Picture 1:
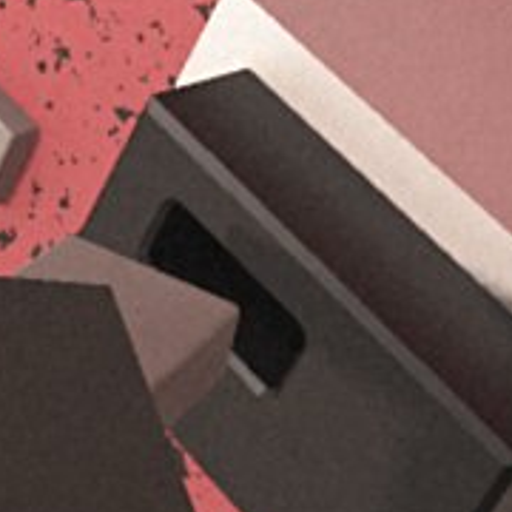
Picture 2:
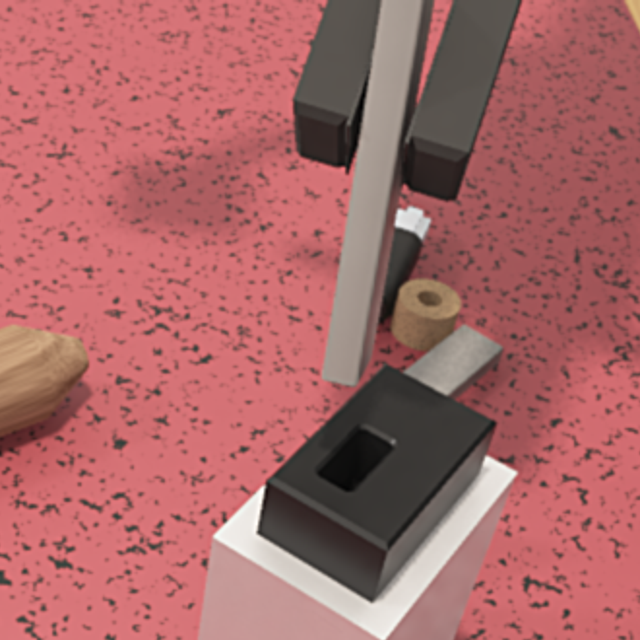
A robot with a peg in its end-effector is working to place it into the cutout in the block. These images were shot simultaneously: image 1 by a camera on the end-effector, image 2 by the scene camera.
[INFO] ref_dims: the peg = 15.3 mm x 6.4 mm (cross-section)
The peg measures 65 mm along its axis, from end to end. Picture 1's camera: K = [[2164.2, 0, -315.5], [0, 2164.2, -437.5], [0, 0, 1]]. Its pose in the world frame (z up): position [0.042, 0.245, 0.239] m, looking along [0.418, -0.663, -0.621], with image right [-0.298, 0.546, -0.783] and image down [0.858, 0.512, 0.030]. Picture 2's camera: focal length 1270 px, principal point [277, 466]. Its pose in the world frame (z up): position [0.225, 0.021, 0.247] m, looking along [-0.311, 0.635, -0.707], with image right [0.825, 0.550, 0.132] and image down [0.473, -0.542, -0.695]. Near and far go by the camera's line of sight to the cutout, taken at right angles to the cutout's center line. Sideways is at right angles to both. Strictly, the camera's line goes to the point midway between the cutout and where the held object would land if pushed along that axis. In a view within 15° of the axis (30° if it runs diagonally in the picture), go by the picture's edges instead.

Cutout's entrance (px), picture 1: [218, 296]
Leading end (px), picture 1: [144, 303]
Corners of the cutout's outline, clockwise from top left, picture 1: [171, 199], [304, 336], [268, 397], [138, 259]
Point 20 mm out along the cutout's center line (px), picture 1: [66, 354]
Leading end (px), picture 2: [346, 369]
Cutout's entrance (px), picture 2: [356, 457]
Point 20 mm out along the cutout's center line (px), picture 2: [377, 375]
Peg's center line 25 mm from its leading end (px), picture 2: [369, 232]
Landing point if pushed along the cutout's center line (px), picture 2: [331, 434]
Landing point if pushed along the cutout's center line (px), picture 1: [265, 258]
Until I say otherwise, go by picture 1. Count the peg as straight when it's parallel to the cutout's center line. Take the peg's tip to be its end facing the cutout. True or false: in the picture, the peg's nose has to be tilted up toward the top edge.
False
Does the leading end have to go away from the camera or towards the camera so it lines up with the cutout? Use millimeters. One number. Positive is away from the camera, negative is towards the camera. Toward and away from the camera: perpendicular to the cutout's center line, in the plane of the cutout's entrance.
7
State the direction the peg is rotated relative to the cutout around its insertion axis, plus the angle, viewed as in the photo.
counterclockwise, 17.4°
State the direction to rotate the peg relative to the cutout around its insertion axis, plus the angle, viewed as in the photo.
clockwise, 17.4°
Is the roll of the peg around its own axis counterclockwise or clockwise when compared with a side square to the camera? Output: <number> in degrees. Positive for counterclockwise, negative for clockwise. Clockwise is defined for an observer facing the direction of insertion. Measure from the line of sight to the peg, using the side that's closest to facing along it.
32.5
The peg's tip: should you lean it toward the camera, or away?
toward
